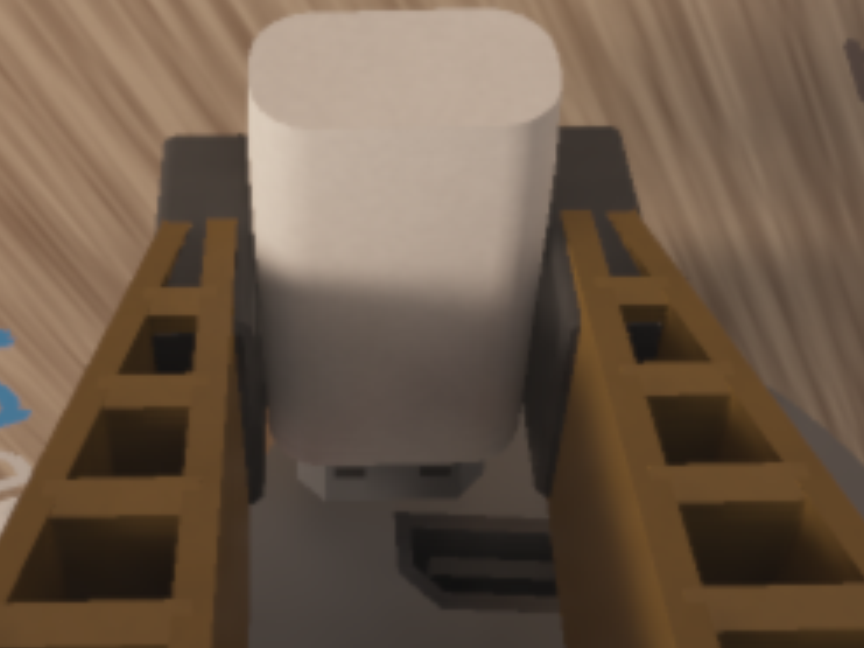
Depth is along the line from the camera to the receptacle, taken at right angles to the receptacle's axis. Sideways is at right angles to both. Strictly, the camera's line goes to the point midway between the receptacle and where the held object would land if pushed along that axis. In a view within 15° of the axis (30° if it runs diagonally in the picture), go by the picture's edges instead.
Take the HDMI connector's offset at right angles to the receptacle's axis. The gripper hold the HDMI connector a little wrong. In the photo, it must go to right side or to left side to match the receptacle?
Right side

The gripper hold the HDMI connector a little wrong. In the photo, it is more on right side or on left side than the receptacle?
Left side

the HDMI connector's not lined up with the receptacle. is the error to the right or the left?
to the left

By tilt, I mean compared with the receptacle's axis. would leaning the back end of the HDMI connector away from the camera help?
yes

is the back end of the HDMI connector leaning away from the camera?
no

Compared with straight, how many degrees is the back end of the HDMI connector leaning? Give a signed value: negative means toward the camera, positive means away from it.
-6°

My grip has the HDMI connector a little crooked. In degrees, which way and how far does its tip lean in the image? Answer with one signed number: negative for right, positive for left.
-6°

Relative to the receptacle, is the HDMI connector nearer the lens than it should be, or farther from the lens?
Farther

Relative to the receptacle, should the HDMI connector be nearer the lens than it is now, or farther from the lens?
Nearer

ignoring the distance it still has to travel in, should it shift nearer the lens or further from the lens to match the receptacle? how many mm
nearer the lens, 0.9 mm
